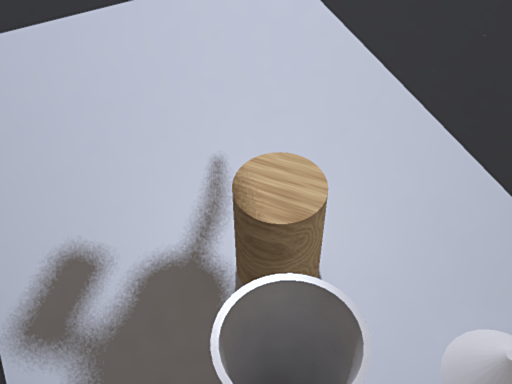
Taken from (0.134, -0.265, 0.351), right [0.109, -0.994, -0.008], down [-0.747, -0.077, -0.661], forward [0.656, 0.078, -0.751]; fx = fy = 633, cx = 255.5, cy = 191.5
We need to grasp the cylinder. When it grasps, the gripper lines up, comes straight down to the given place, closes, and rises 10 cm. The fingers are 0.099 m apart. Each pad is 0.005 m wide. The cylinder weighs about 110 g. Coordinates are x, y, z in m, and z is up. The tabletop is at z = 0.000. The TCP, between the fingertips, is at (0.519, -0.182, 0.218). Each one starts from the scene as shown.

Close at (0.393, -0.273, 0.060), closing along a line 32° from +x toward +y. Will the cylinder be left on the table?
Yes.

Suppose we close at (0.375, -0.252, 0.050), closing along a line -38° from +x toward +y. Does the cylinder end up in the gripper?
Yes

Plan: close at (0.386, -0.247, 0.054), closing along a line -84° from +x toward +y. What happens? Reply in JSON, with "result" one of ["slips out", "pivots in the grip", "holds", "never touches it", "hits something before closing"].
{"result": "holds"}

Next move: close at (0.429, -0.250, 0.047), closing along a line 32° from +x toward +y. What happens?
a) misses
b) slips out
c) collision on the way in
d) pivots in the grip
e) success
c

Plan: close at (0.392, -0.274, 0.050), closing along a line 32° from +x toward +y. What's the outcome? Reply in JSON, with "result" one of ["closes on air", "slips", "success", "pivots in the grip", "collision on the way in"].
{"result": "slips"}

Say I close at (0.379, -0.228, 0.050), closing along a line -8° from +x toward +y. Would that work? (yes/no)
no

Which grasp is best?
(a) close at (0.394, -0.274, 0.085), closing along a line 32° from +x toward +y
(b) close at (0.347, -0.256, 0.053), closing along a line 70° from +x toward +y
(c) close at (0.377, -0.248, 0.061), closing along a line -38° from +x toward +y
(c)

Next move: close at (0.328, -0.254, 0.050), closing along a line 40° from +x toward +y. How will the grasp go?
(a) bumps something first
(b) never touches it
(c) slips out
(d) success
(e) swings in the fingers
a
